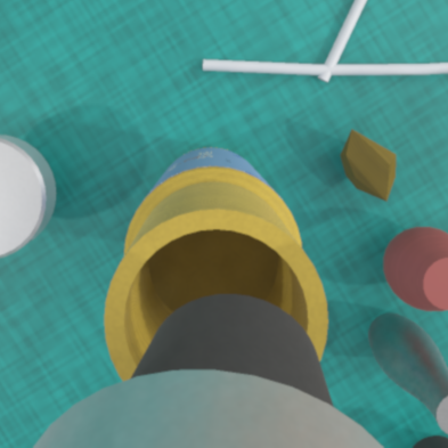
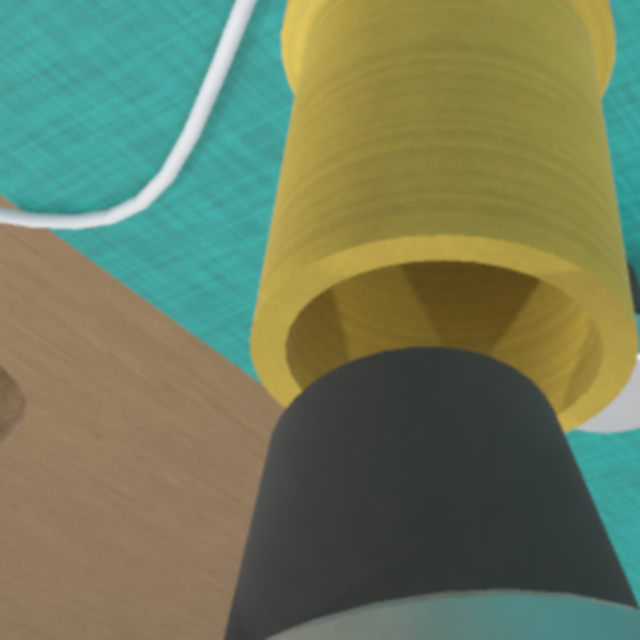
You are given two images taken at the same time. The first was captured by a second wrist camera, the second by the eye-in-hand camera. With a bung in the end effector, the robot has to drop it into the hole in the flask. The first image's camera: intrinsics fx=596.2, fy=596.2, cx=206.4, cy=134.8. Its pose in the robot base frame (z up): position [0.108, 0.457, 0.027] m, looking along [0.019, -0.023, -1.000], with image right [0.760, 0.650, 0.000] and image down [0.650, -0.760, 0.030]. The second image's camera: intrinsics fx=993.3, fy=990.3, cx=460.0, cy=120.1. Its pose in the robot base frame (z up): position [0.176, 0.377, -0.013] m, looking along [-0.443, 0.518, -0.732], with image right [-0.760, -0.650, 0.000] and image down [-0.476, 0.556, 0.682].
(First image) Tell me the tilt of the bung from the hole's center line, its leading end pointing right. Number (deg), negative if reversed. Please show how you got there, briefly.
Leading end at (232, 370)
10 mm back along its center line: (227, 426)
If it were straight, that would be at (236, 407)
The difference has a component of 10.9 px left
At about 8.67 px/mm, that's 10.9 / 8.67 = 1.3 mm
Its tail end leans asin(1.3 / 10) = 7° that way, so its leading end points right
Final answer: +7
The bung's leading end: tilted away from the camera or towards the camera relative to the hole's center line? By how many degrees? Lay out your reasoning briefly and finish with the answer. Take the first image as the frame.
Leading end at (232, 370)
10 mm back along its center line: (227, 426)
If it were straight, that would be at (236, 407)
The difference has a component of 19.3 px away from the camera
At about 8.54 px/mm, that's 19.3 / 8.54 = 2.3 mm
Its tail end leans asin(2.3 / 10) = 13° that way, so its leading end points towards the camera
Final answer: Towards, 13 degrees
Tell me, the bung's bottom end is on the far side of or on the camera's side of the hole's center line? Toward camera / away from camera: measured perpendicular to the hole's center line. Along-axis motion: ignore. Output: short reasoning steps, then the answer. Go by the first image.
The first image: leading end at (232, 370), hole at (216, 320)
The second image: leading end at (416, 458), hole at (444, 360)
Let g be the gap along the axis, d the offset away from the first image's camera, and s the offset to the right in the first image
s ≈ 1.8 mm
In the first image it looks 6.4 mm out along the axis: 0.33 g + 0.95 d - 0.03 s = 6.4
In the second image it looks 7.4 mm out along the axis: 0.83 g - 0.55 d + 0.05 s = 7.4
Solving: g = 10.8 mm, d = 3.0 mm
Final answer: Far side
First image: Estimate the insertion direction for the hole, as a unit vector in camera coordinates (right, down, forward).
[0.00, -0.03, 1.00]
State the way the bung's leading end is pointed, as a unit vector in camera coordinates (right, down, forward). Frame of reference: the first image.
[0.11, -0.26, 0.96]
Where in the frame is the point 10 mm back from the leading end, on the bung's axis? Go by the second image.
(426, 572)
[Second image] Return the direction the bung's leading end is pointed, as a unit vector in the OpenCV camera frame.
[-0.11, -0.49, 0.87]
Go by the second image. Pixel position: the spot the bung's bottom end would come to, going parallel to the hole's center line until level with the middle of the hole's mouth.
(420, 340)
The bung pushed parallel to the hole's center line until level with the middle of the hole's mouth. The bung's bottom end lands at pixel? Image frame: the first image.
(229, 340)
